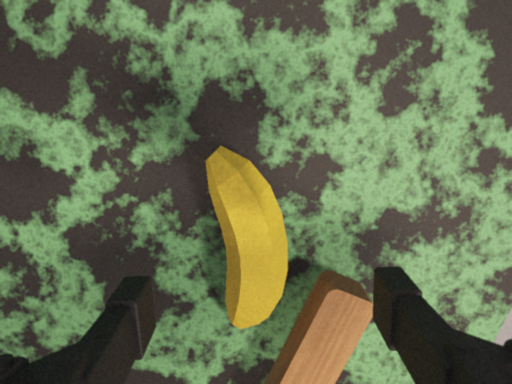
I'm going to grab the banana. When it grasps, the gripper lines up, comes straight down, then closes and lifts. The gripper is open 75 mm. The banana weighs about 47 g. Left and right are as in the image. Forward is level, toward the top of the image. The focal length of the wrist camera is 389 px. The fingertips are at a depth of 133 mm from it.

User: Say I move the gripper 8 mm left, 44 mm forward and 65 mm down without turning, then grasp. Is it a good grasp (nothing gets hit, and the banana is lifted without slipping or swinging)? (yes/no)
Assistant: no

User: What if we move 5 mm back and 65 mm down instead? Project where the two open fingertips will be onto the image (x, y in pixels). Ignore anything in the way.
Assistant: (187, 245) and (334, 239)

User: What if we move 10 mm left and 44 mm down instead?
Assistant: (155, 252) and (321, 245)

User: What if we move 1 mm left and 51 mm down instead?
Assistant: (178, 246) and (338, 240)

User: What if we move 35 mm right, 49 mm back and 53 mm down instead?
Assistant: (256, 335) and (404, 330)

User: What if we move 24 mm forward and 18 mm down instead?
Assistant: (161, 219) and (363, 211)

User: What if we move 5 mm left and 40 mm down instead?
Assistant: (165, 255) and (334, 249)

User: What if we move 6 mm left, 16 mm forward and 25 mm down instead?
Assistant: (152, 232) and (342, 225)
